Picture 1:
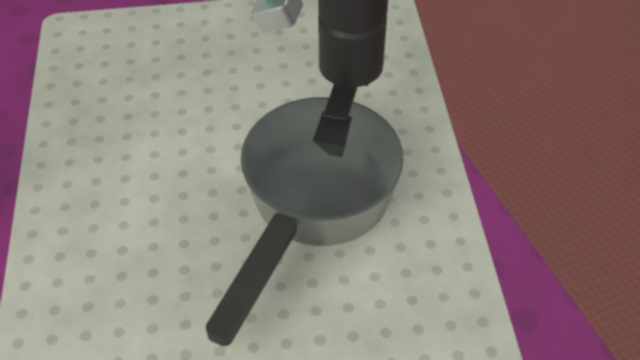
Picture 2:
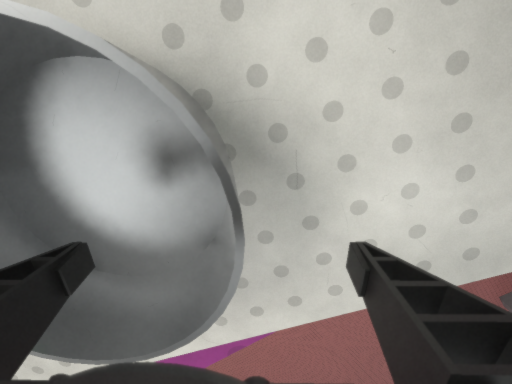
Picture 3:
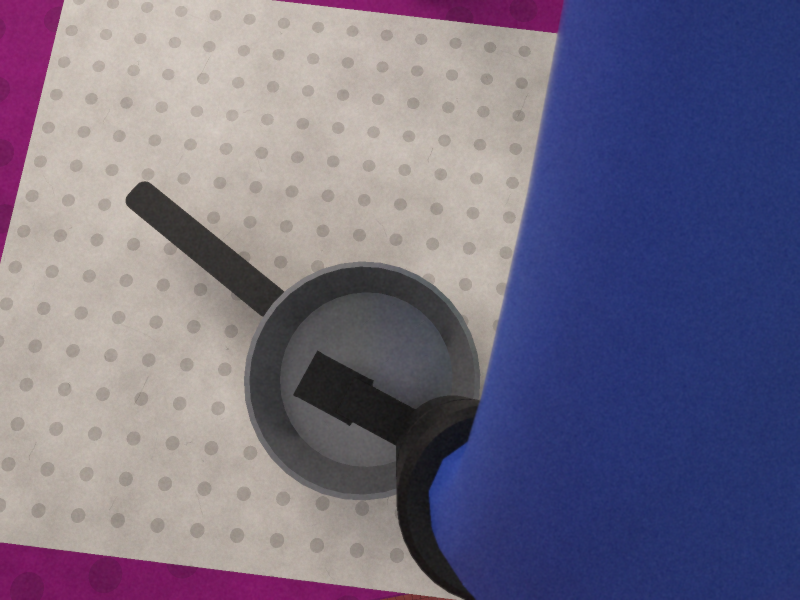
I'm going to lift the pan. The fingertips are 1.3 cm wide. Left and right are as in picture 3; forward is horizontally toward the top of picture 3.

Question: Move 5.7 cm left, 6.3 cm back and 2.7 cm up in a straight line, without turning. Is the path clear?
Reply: Yes.
